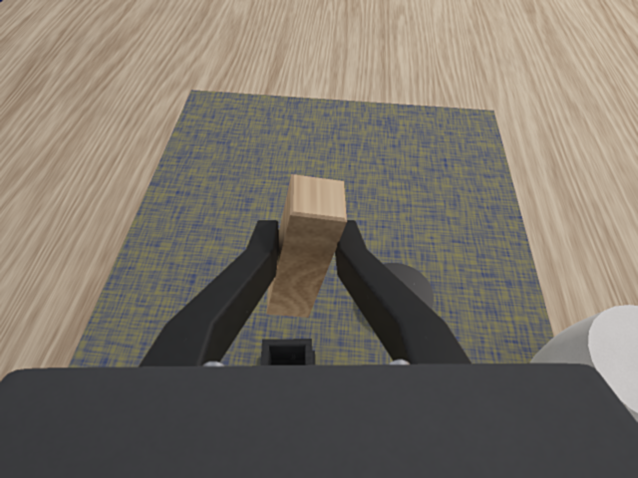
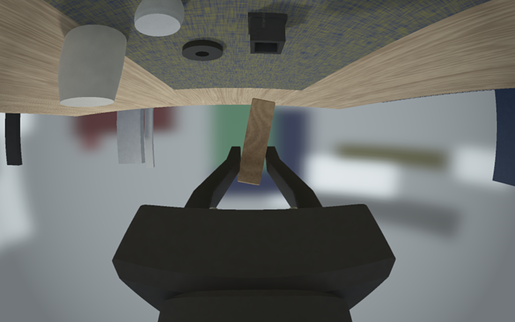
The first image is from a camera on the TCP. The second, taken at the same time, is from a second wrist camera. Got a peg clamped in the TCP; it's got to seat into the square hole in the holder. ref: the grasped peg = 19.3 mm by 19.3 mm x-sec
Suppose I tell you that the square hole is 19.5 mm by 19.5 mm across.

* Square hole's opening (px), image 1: (286, 362)
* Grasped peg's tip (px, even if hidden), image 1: (288, 298)
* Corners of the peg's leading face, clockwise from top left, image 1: (270, 281), (306, 284), (306, 316), (268, 313)
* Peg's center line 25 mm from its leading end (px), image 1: (296, 269)
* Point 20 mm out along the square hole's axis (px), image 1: (285, 347)
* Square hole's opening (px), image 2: (266, 47)
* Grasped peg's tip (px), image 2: (263, 101)
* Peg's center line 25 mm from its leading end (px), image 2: (258, 129)
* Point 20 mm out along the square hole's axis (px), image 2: (266, 69)
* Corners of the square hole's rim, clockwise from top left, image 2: (255, 42), (279, 43), (277, 52), (254, 52)
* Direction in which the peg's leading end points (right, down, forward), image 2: [0.19, -0.98, -0.12]
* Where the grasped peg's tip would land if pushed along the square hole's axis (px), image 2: (263, 53)
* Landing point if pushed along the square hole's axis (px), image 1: (290, 338)
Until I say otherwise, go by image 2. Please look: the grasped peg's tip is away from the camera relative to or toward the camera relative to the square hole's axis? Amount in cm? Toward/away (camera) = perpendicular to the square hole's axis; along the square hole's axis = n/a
1.35 cm away
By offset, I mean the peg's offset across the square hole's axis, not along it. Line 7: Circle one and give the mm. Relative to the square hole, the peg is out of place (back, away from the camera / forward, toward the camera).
Back, away from the camera, 13.5 mm
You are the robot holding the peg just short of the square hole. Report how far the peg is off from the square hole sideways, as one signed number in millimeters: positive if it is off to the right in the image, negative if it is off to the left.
-2.8 mm
